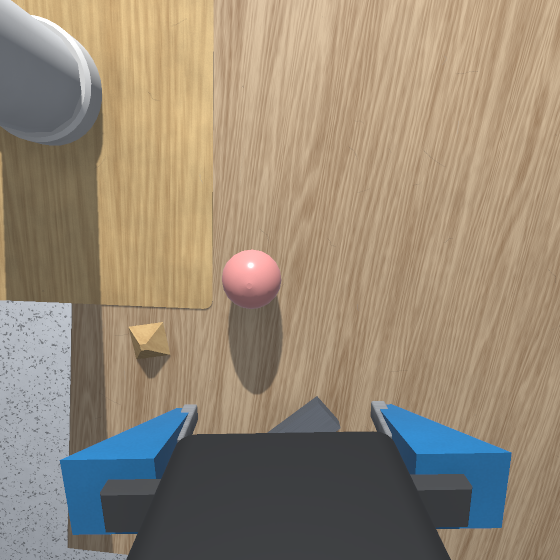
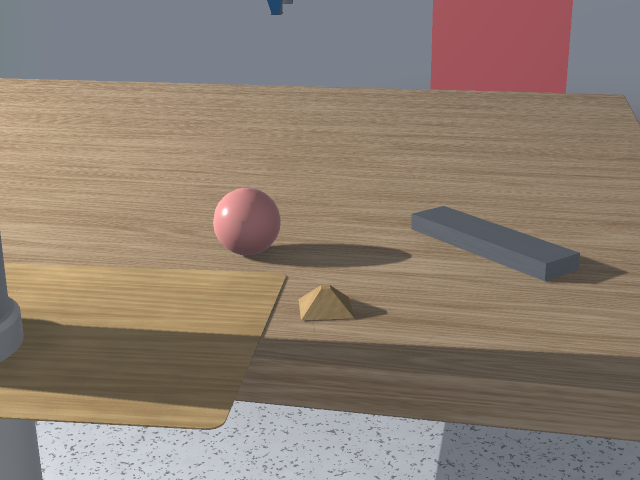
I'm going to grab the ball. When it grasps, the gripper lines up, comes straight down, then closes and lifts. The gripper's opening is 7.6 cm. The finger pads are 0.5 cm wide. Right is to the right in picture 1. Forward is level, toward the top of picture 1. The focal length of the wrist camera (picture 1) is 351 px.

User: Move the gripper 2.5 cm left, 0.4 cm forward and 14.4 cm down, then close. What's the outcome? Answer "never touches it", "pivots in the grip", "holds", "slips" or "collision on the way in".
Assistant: slips

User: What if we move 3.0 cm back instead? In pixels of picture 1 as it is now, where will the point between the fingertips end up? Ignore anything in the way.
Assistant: (283, 470)

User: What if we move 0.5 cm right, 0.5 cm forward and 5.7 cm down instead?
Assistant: (292, 348)

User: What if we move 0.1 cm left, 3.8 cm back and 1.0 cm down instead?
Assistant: (280, 468)

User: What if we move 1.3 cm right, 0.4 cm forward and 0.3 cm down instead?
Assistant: (313, 399)
